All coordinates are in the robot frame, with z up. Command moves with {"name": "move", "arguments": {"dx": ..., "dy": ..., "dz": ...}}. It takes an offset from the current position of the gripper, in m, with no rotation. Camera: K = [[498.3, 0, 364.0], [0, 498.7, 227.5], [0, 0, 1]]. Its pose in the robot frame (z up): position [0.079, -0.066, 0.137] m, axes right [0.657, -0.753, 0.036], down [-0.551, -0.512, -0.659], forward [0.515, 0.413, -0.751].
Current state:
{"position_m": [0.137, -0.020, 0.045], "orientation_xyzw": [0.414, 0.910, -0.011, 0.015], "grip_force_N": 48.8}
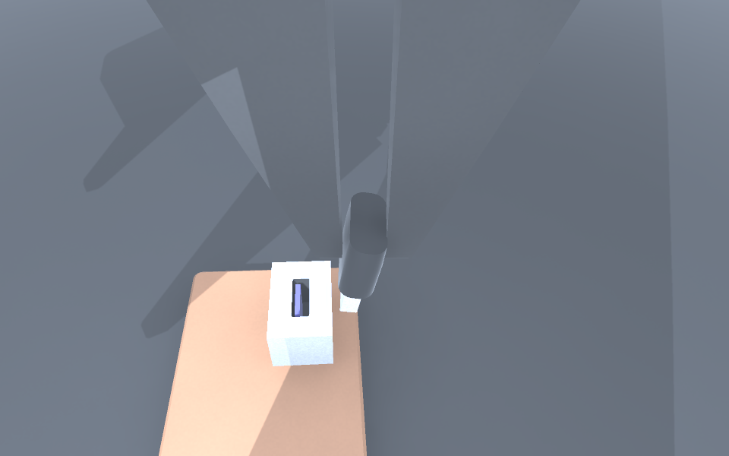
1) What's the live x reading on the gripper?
0.137 m

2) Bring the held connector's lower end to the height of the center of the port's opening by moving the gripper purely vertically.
{"name": "move", "arguments": {"dx": 0.000, "dy": 0.000, "dz": -0.002}}
